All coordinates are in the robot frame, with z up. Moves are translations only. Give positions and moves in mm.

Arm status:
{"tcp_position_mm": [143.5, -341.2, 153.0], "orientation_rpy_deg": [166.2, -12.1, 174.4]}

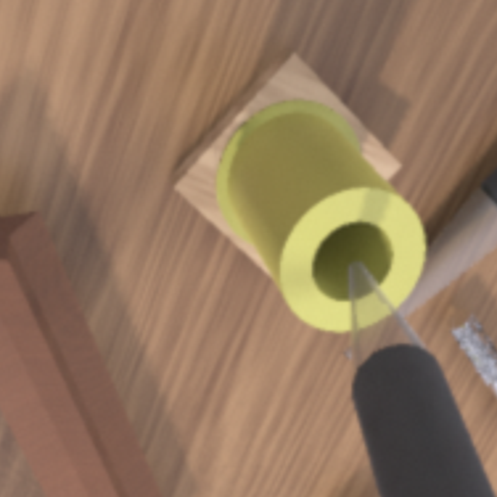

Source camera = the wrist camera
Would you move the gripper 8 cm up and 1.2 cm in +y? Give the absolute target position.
[143.5, -329.2, 233.0]
